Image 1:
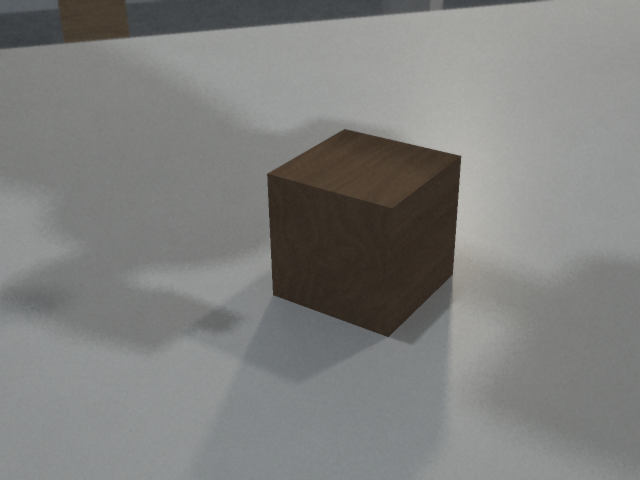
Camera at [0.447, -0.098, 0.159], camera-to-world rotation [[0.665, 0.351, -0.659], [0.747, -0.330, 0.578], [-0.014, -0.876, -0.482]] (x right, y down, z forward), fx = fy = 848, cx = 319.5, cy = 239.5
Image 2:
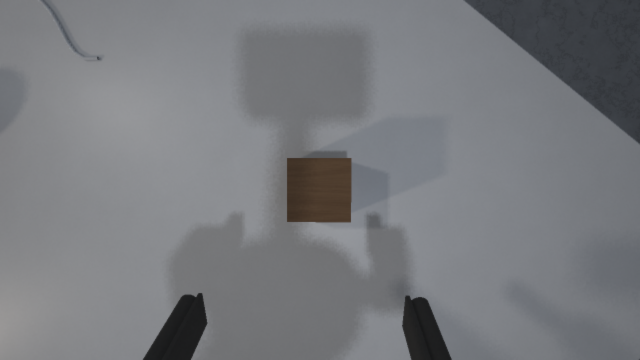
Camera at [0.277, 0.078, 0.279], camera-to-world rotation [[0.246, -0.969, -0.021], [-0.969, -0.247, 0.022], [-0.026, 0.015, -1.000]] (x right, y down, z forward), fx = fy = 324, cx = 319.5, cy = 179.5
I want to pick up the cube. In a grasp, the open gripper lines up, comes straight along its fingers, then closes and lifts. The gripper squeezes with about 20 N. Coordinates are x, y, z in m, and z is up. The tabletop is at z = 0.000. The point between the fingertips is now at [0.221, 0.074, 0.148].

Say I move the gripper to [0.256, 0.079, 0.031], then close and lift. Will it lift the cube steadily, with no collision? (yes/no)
yes

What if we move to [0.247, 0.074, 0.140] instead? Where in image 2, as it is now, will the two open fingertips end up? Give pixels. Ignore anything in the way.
[226, 243] and [414, 245]

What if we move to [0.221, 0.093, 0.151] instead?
[158, 298] and [358, 301]
